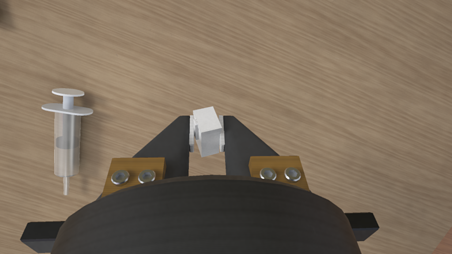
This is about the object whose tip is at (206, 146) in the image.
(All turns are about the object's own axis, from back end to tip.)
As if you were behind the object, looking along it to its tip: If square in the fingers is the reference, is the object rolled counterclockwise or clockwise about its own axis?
Counterclockwise
